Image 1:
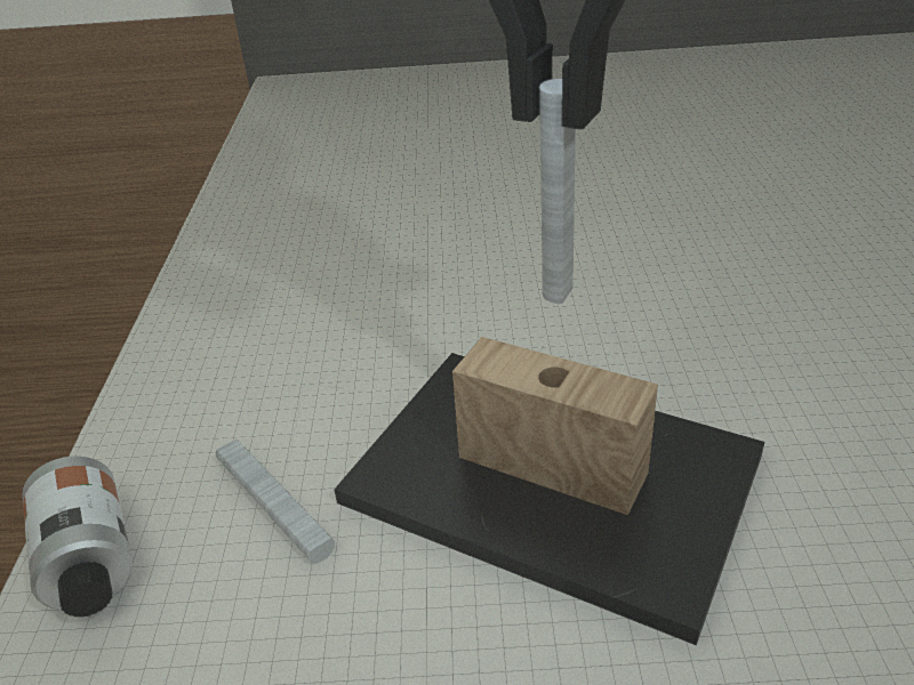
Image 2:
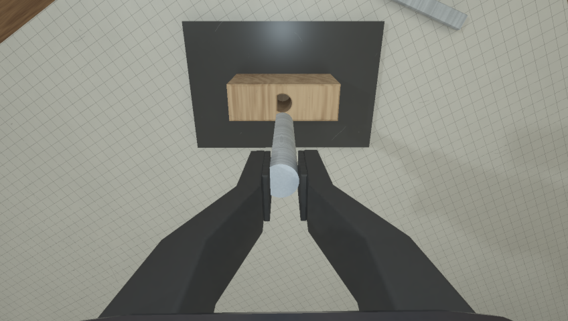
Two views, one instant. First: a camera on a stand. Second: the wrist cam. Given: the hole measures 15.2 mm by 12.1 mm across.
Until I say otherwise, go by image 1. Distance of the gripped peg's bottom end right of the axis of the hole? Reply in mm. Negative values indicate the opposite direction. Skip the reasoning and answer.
1.2

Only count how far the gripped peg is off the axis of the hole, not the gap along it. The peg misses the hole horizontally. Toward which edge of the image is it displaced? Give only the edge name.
right

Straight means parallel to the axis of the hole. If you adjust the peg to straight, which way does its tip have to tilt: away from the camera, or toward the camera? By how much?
Toward the camera, 3 degrees
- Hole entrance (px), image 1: x=554, y=375
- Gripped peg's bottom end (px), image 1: x=559, y=293
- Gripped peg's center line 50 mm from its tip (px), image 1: x=559, y=190
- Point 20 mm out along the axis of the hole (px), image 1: x=555, y=341
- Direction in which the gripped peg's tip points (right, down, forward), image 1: [0.08, 0.77, 0.63]
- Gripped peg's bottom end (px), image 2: x=282, y=122
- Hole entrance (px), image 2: x=282, y=103
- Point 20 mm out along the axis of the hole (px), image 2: x=282, y=109
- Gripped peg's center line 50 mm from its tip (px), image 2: x=281, y=146
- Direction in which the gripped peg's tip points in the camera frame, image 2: [0.00, -0.36, 0.93]
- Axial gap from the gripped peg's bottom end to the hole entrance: 43.5 mm
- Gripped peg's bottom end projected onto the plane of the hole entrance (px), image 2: x=282, y=107
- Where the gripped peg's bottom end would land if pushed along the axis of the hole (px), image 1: x=557, y=372

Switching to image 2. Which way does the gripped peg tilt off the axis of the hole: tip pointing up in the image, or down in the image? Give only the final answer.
Down

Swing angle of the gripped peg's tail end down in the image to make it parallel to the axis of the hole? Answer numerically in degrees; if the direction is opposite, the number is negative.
3
